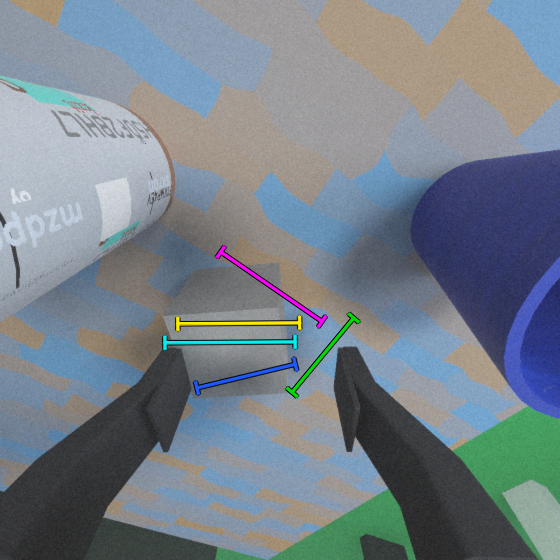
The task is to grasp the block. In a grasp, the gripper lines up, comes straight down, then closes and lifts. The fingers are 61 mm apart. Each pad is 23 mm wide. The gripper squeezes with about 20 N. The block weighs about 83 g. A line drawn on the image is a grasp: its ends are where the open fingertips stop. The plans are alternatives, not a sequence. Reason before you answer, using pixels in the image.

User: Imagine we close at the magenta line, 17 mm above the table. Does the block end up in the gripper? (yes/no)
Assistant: Open fingertips: (220, 251) and (321, 321)
Way in: clear.
The fingers overlap it by 25 mm from their tips.
They meet a corner or a slope.
That's too steep for friction to hold.
Answer: no

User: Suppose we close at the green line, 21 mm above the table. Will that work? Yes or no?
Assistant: Open fingertips: (292, 392) and (353, 317)
Way in: clear.
Between the pads: nothing. They close 3 mm to the side of it.
Answer: No
